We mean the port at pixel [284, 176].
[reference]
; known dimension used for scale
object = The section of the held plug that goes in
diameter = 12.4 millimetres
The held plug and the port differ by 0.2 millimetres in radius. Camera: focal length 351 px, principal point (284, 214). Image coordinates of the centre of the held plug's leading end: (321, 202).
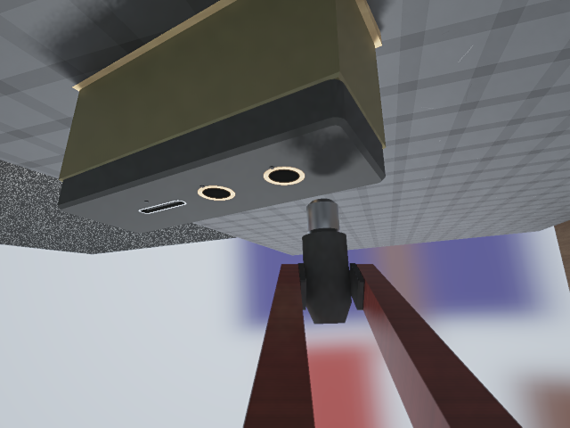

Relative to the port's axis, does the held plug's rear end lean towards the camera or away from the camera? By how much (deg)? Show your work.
Tip at (321, 202)
30 mm back along its center line: (326, 278)
If it were straight, that would be at (324, 278)
The difference has a component of 0.6 px away from the camera
At about 0.46 px/mm, that's 0.6 / 0.46 = 1.3 mm
Its rear end leans asin(1.3 / 30) = 2° that way, so its tip points towards the camera
=> 2° away

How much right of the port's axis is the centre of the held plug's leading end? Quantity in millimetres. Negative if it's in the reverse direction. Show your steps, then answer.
Tip at (321, 202), port at (284, 176)
Gap along the axis ≈ 11.1 mm
Pushed straight in, it lands at (320, 176)
Its miss has a component of 36.8 px right
Scale that way ≈ 2.47 px/mm
Offset = 36.8 / 2.47 = 14.9 mm
=> 14.9

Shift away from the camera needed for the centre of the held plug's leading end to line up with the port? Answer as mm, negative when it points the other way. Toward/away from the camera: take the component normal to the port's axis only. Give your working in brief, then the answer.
Tip at (321, 202), port at (284, 176)
Gap along the axis ≈ 11.1 mm
Pushed straight in, it lands at (320, 176)
Its miss has a component of 1.1 px away from the camera
Scale that way ≈ 1.07 px/mm
Offset = 1.1 / 1.07 = 1.0 mm
=> -1.0

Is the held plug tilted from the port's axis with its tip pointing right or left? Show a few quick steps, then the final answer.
Tip at (321, 202)
30 mm back along its center line: (326, 278)
If it were straight, that would be at (324, 278)
The difference has a component of 2.2 px right
At about 2.73 px/mm, that's 2.2 / 2.73 = 0.8 mm
Its rear end leans asin(0.8 / 30) = 2° that way, so its tip points left
=> Left

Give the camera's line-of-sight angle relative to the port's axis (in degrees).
64

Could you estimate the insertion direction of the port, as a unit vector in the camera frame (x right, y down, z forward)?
[0.00, -0.94, 0.33]

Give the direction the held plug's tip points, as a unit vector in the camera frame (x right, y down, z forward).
[-0.03, -0.96, 0.29]
